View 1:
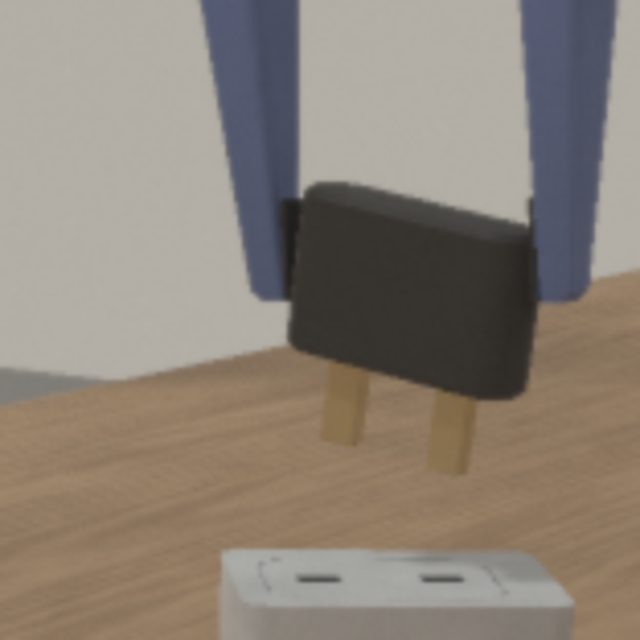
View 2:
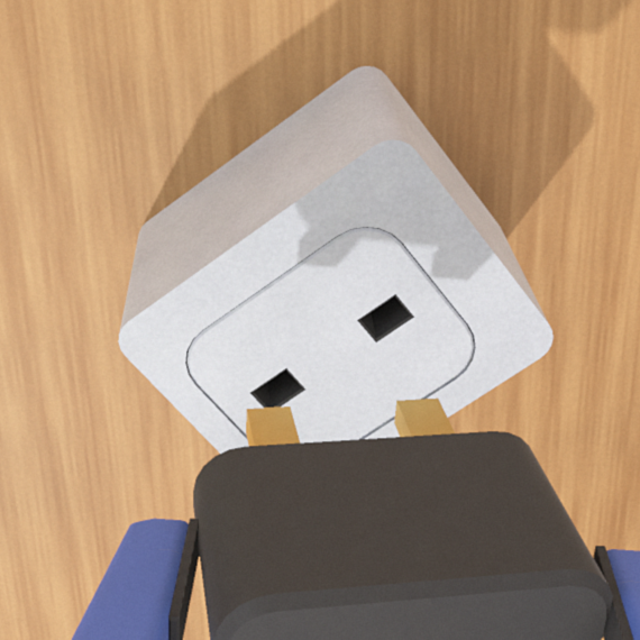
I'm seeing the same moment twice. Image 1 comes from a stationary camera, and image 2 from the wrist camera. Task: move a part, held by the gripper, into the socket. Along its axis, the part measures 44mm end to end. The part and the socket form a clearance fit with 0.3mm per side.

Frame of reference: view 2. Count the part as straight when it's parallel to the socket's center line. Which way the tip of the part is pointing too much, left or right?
It points too much to the left.
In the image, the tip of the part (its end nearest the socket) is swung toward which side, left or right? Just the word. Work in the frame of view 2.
left
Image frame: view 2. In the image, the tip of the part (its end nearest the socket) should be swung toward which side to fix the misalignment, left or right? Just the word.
right
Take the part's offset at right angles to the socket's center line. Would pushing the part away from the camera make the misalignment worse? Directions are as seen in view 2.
No
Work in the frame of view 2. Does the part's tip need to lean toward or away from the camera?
It needs to lean away from the camera.
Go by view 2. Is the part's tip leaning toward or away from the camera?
It's leaning toward the camera.
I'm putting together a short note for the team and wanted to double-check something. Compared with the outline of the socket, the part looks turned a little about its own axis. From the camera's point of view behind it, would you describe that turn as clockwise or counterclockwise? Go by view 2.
Clockwise
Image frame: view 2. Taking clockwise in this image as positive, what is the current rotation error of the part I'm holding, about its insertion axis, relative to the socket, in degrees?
+40°
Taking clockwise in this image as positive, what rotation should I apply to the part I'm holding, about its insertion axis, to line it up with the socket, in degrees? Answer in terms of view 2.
-40°
